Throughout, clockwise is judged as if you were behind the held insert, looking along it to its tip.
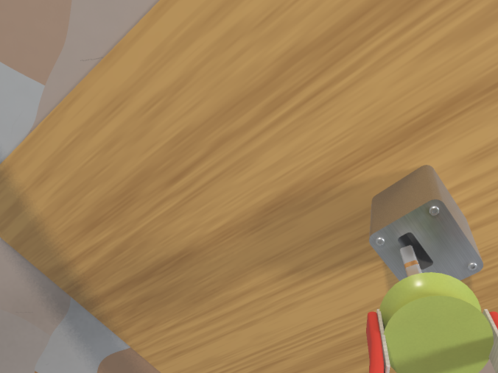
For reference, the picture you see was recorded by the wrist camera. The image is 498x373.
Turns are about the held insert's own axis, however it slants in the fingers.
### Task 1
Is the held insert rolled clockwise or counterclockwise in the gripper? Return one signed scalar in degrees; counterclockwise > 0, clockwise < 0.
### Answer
24

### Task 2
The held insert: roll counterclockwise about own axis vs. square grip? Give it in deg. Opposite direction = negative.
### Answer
24
